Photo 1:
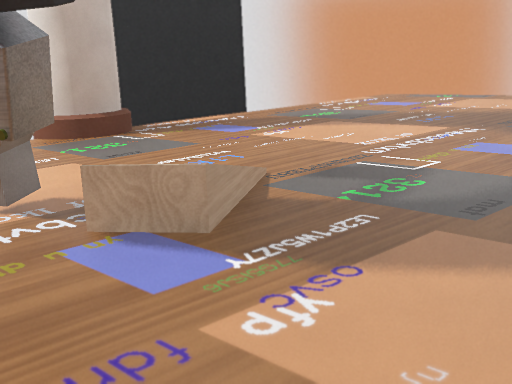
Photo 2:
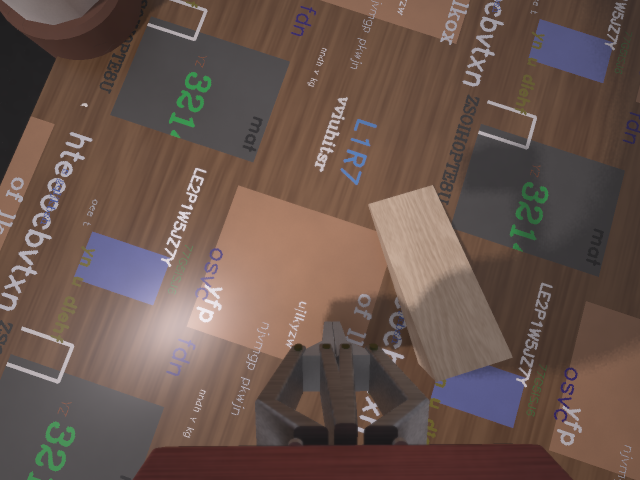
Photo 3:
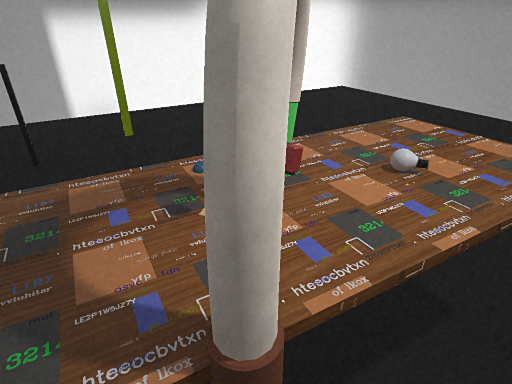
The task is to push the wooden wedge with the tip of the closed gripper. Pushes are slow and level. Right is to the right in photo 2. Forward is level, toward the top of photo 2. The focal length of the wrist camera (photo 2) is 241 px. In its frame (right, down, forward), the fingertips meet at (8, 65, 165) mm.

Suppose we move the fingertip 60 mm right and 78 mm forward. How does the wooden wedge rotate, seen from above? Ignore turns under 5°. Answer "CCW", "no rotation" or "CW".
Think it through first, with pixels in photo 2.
The push goes from (331, 336) to (415, 223).
In photo 2, it goes mostly up.
The center of mass is at (437, 295).
The push's line passes left of the center of mass.
Pushing up, left of the center of mass, turns it clockwise.
Answer: CW

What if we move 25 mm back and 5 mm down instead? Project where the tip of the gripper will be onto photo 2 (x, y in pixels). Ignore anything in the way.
(331, 370)

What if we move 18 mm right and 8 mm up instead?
(360, 339)
